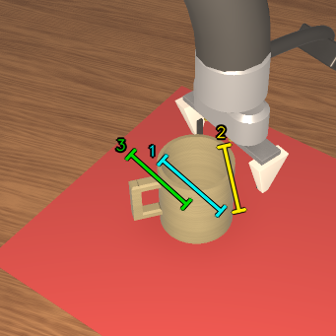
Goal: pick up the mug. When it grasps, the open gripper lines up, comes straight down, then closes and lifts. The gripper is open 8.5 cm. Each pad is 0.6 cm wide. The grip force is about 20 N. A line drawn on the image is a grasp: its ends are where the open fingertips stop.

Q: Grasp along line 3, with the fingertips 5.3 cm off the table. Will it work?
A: No.
